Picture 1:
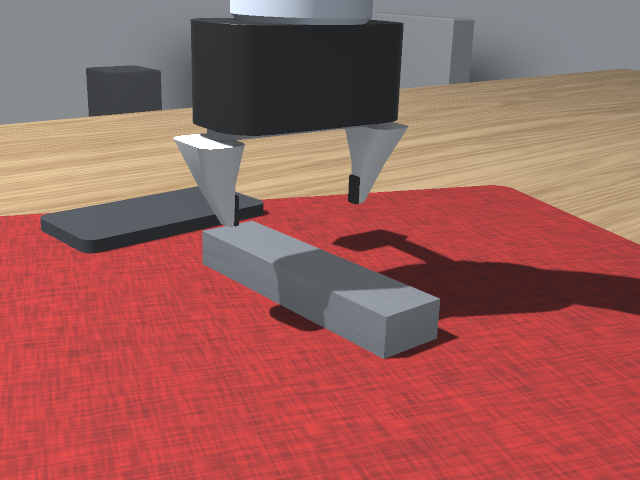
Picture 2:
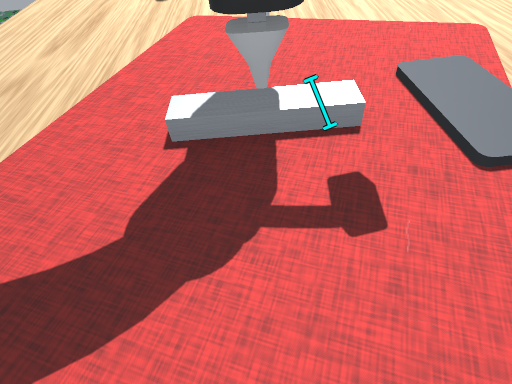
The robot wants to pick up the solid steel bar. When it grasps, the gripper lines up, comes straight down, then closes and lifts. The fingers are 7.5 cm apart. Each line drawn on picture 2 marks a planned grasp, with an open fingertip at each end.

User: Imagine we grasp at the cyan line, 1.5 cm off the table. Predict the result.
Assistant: It swings in the fingers, since they grip too far from its center of mass.
